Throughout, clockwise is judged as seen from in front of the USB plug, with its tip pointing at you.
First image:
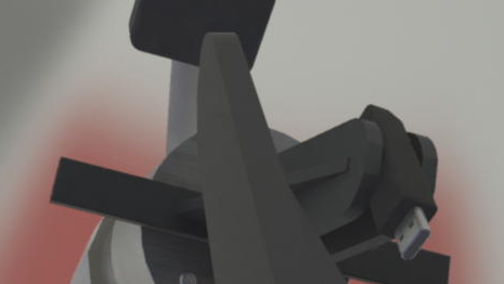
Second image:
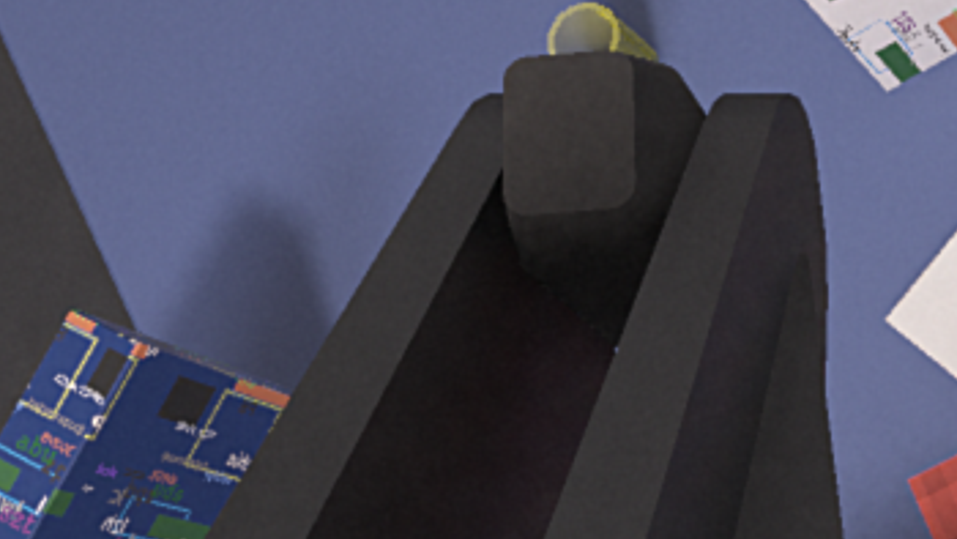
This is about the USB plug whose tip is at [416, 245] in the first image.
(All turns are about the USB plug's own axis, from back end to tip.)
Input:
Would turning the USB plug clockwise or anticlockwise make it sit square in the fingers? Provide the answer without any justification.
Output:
anticlockwise
